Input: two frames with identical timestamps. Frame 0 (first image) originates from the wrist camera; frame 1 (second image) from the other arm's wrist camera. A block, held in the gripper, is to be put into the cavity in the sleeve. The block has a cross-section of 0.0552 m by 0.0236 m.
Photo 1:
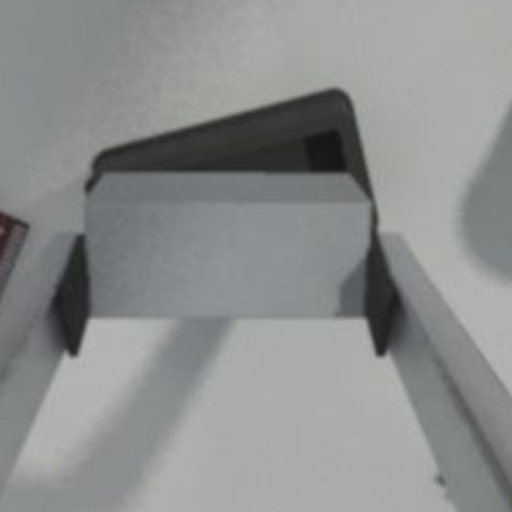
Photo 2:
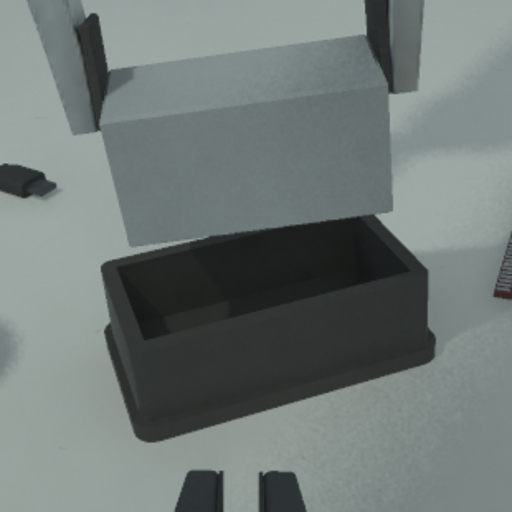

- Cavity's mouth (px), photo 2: [259, 269]
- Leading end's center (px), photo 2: [257, 200]

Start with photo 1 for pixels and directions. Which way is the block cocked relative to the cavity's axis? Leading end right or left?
Left

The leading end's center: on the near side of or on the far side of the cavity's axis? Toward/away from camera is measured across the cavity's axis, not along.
Near side

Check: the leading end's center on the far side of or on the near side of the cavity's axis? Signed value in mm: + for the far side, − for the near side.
-5.9
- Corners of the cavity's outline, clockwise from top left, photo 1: [99, 190], [338, 127], [366, 243], [136, 298]
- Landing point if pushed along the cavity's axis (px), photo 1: [230, 194]
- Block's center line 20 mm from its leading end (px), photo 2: [246, 120]
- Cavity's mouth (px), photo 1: [233, 217]
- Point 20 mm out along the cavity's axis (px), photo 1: [230, 244]
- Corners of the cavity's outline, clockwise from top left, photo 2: [116, 267], [354, 210], [411, 271], [144, 340]

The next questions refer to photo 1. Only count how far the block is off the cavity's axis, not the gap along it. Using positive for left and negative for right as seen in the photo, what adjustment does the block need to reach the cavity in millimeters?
-1.4 mm

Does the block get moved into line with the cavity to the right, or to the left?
right
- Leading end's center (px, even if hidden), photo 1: [226, 223]

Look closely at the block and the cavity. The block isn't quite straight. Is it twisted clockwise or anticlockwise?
clockwise

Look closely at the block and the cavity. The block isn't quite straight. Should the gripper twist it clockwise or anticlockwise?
anticlockwise

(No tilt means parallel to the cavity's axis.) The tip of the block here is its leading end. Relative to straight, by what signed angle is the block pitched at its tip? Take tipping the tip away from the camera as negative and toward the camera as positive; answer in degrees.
-5°
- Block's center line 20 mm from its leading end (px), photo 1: [227, 247]
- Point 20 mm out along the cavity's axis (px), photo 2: [253, 194]
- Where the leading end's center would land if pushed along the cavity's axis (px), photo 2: [264, 282]

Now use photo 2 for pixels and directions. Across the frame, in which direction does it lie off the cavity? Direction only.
right
